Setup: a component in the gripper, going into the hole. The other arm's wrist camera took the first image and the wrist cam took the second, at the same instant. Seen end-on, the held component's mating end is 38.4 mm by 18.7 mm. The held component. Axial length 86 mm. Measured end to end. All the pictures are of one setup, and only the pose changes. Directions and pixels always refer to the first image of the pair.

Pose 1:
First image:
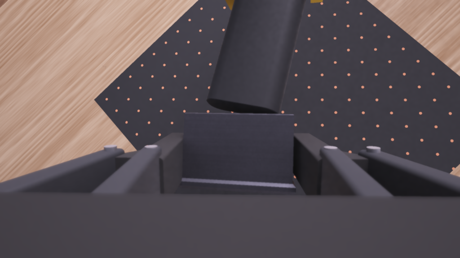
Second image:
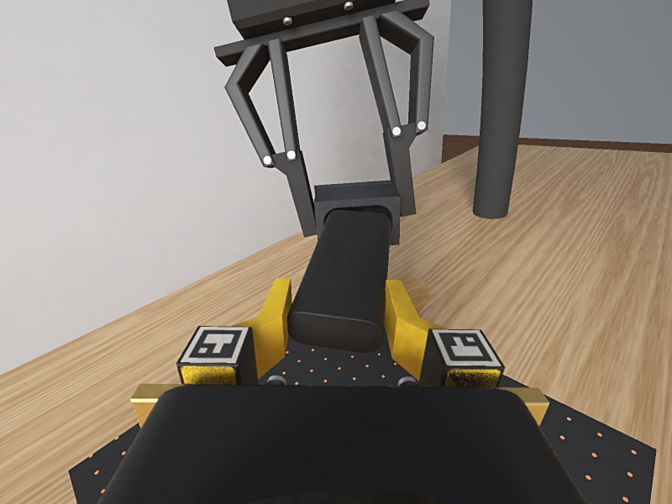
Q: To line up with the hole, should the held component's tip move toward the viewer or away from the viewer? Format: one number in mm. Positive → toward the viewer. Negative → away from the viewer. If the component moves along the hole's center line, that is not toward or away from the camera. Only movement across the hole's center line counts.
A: -1.0

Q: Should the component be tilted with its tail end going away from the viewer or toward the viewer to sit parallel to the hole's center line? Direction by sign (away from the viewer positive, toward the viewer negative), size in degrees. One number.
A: -6.8

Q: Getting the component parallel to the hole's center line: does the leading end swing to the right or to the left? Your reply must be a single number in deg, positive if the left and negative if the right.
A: -11.9

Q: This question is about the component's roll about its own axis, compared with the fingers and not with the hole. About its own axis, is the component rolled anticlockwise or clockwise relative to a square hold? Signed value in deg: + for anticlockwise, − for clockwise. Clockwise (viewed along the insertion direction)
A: 0.8

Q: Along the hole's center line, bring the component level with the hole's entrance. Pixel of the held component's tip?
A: (241,117)

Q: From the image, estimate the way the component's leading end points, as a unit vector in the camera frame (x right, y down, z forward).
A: [-0.25, 0.95, -0.18]

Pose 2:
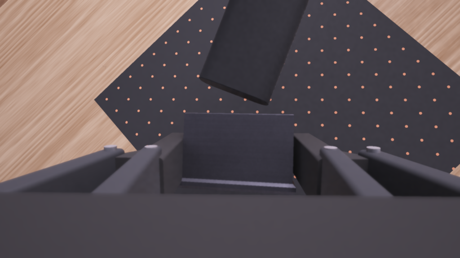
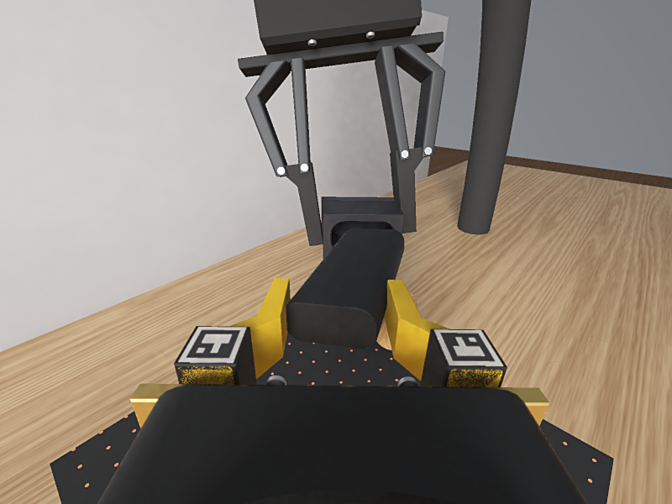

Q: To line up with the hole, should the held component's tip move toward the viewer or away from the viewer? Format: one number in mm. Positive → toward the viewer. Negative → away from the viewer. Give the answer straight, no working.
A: -1.2

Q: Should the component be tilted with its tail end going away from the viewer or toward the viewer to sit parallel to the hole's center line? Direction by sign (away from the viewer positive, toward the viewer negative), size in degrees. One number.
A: 3.6

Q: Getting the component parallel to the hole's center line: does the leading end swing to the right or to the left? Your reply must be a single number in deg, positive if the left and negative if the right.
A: -19.2

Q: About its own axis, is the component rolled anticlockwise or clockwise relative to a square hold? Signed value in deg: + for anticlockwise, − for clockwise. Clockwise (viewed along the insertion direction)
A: 7.0

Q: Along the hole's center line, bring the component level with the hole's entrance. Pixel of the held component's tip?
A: (232,116)

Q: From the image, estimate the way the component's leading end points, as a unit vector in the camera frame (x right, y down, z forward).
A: [-0.36, 0.93, -0.01]

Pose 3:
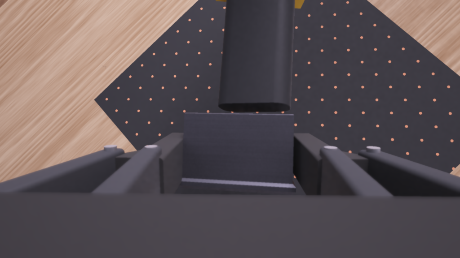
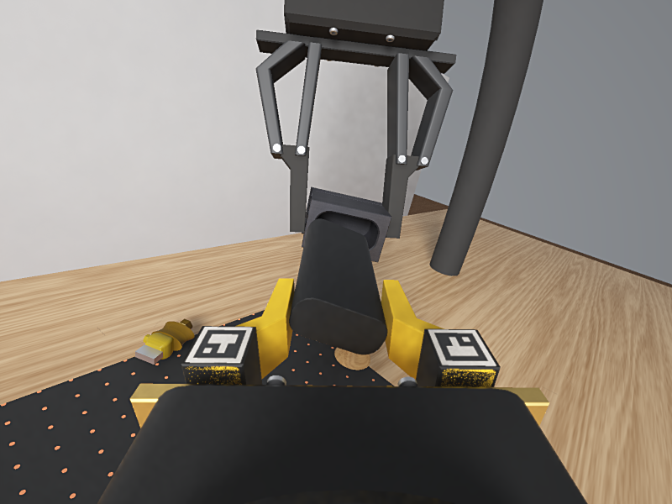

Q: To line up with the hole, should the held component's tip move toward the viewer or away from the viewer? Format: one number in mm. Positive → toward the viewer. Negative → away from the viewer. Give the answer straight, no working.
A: 3.5

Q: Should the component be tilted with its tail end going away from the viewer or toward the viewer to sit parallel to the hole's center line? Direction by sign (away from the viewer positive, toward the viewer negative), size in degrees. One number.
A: -5.1

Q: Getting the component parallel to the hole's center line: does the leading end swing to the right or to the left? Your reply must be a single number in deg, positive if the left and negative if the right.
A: -1.6

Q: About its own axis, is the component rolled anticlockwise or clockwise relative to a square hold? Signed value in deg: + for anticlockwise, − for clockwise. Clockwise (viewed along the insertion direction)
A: -21.6

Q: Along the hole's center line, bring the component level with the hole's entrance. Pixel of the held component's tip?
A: (253,118)

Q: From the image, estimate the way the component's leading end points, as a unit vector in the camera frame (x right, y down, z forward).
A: [-0.07, 0.98, -0.17]
